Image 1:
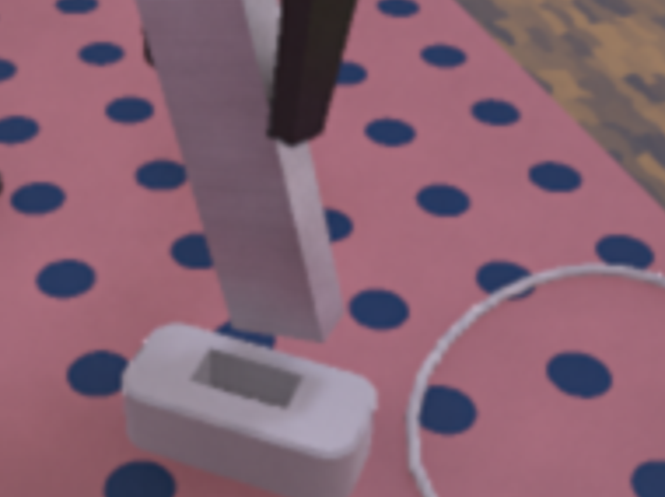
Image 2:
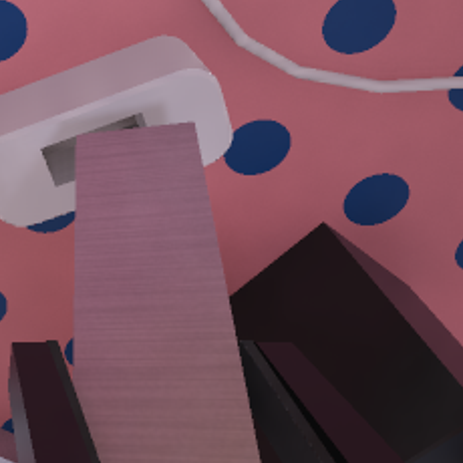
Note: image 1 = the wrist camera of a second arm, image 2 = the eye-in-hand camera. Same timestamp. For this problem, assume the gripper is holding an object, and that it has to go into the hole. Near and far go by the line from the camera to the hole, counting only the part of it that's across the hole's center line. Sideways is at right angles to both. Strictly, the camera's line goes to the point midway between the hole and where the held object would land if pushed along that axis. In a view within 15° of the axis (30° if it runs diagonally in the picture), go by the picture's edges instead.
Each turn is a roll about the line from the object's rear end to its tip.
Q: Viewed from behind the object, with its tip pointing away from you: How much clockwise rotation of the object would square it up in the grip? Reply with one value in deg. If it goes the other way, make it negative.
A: +19
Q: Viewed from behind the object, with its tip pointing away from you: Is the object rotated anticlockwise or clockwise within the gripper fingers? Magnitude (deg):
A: anticlockwise, 19°
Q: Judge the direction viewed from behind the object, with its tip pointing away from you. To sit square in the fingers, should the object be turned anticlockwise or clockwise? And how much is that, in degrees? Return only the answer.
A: clockwise, 19°
